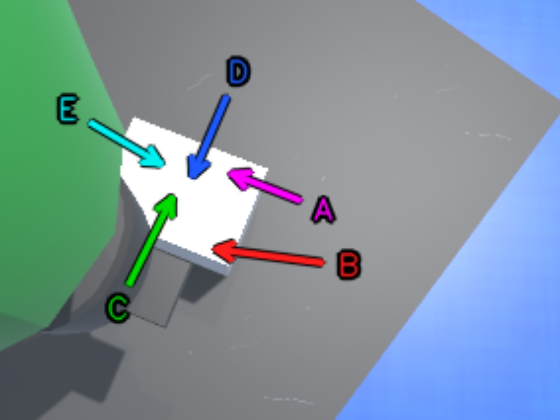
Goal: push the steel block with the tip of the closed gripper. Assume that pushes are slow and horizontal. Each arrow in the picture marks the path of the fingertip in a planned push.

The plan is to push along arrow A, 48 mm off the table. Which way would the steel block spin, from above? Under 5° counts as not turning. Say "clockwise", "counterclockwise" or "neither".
counterclockwise
